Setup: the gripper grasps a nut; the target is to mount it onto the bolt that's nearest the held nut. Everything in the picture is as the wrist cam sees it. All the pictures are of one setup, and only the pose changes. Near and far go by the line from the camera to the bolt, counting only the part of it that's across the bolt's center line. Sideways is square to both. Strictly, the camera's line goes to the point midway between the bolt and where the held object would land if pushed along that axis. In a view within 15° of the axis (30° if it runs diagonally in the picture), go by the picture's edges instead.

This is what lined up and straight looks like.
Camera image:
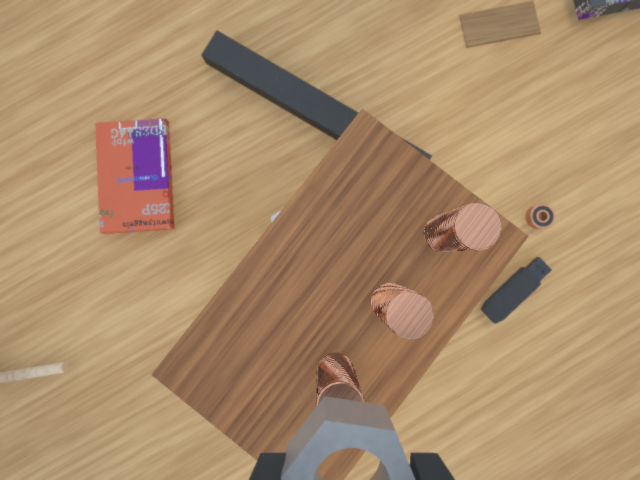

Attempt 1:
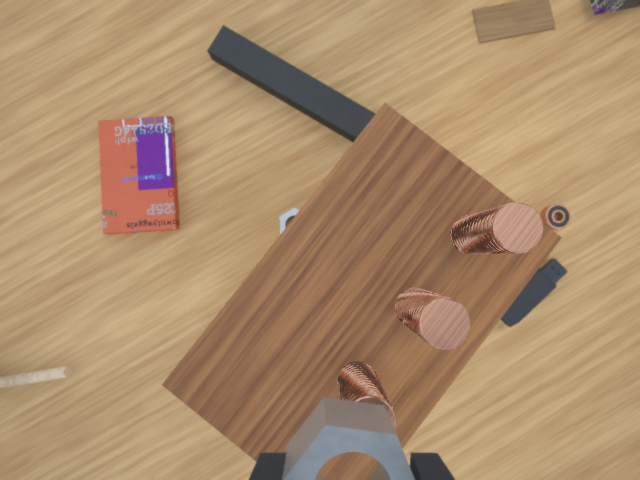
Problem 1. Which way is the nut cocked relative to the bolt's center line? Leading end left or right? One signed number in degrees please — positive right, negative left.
0
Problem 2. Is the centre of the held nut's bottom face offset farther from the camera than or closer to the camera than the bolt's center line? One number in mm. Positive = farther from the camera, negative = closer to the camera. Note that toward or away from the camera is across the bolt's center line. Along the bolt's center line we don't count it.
-2.3
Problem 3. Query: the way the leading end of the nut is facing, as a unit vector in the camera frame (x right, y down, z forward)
[-0.02, -0.01, 1.00]

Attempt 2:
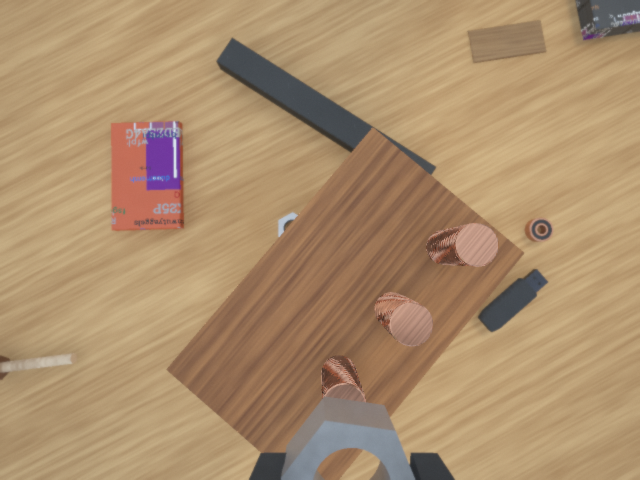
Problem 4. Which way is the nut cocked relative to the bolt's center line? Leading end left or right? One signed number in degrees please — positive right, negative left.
0
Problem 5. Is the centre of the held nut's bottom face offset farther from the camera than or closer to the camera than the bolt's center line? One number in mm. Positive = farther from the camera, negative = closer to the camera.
-3.1
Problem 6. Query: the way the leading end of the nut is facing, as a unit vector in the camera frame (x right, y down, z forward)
[0.00, 0.05, 1.00]

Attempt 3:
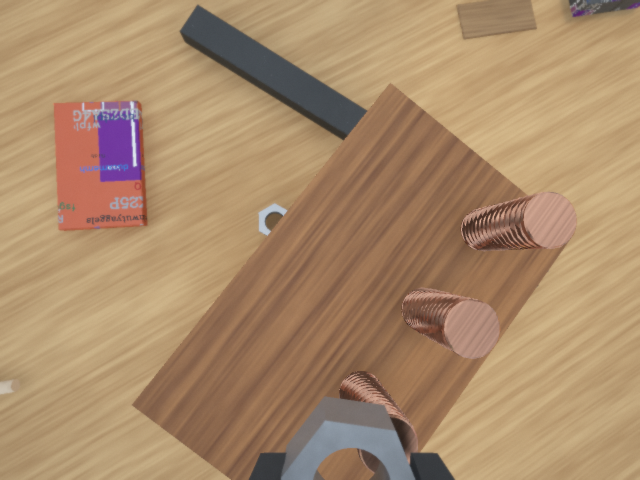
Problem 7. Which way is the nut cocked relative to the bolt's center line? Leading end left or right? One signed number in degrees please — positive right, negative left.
5
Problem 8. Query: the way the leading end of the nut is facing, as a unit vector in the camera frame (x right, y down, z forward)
[0.00, 0.05, 1.00]
